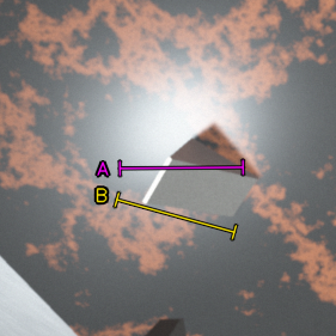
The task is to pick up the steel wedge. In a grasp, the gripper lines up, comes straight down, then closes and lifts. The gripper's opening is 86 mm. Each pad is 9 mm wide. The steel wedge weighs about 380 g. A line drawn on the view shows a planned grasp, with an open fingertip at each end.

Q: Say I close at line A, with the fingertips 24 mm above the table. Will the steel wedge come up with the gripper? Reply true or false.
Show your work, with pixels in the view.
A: Open fingertips: (119, 168) and (243, 167)
Way in: clear.
The fingers overlap it by 15 mm from their tips.
They meet a corner or a slope.
That's too steep for friction to hold.
Answer: false
